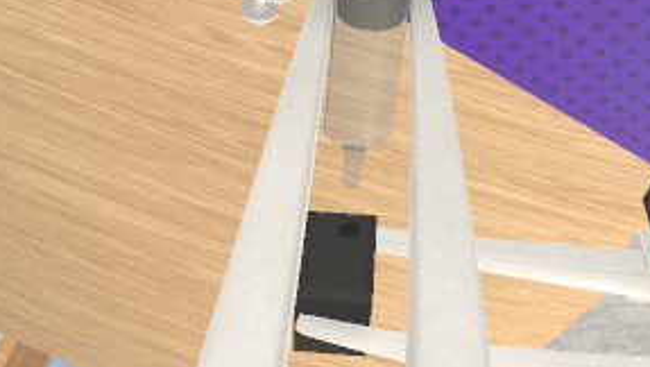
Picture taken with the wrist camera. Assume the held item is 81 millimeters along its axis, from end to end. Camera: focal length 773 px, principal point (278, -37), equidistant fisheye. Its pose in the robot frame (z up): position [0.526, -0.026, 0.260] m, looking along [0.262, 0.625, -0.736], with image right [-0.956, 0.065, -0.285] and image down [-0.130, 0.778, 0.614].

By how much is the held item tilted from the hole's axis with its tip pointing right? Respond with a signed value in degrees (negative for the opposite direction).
-2
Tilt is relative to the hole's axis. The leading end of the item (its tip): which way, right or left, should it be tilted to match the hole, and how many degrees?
Right, 2°
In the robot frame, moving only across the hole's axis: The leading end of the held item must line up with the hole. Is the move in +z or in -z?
-z
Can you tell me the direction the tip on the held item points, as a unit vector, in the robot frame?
[0.04, 0.98, 0.22]
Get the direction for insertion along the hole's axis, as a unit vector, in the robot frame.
[0.00, 0.98, 0.21]
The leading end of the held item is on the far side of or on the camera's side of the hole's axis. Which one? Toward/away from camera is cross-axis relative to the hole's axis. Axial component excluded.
Camera's side
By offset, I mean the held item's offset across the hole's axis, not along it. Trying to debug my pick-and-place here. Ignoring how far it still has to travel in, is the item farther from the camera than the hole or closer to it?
Closer
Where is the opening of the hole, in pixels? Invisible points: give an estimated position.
(349, 230)
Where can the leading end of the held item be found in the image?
(350, 184)
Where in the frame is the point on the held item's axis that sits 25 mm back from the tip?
(360, 102)
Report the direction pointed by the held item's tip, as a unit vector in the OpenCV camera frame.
[-0.03, 0.89, 0.46]
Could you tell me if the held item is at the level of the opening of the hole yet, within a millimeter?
No
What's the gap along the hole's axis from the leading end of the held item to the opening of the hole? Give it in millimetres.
22 mm
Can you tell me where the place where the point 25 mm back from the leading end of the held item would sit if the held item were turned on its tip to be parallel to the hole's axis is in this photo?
(356, 102)
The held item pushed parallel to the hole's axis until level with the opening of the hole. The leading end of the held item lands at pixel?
(345, 244)
